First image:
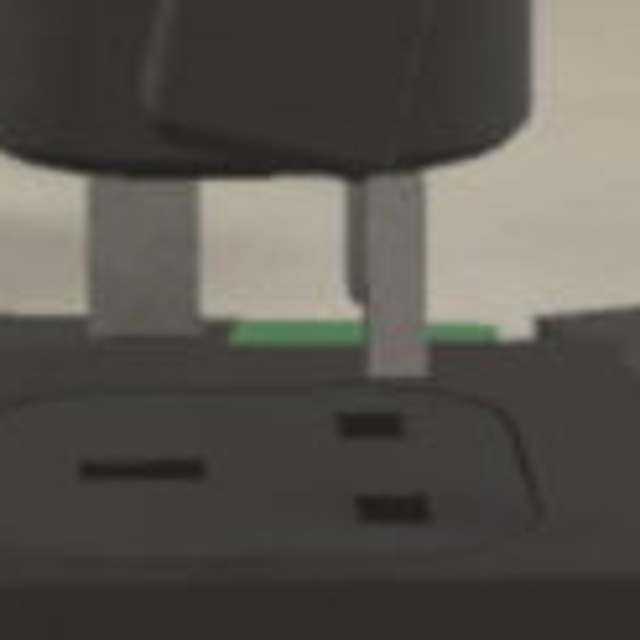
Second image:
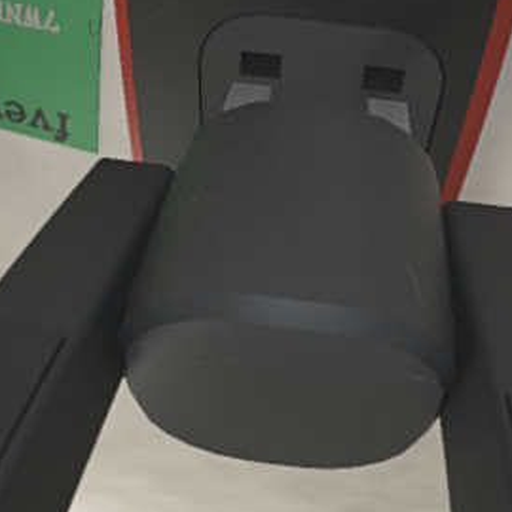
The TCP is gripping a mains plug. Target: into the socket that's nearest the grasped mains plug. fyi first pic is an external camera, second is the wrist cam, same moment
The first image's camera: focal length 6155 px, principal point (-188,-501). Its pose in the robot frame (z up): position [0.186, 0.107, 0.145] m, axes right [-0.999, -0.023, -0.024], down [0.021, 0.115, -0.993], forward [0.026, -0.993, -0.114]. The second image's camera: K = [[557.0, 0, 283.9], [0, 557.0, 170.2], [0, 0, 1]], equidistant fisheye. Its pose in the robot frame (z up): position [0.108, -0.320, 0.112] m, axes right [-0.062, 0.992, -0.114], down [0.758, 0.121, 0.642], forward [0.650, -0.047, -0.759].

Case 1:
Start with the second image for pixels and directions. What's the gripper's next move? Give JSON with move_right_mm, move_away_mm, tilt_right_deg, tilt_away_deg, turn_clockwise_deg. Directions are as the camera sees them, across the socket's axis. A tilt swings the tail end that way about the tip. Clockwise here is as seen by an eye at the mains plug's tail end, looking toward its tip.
{"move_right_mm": -0.1, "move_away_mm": 0.3, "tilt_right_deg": 0, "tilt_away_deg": 0, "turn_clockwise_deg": 0}
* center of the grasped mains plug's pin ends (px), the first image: (250,334)
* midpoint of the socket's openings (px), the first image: (248,468)
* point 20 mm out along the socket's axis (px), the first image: (243,195)
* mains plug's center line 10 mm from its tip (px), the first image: (248,197)
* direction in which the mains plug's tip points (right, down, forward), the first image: [0.02, 0.99, 0.11]
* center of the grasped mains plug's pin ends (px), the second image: (313,146)
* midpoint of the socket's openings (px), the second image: (316,115)
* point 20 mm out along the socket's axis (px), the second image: (308,186)
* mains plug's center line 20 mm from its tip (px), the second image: (303,229)
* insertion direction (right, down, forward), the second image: [0.11, -0.64, 0.76]
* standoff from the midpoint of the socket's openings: 9.9 mm
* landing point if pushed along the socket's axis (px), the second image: (317,114)
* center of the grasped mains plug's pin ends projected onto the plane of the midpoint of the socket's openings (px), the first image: (252,468)
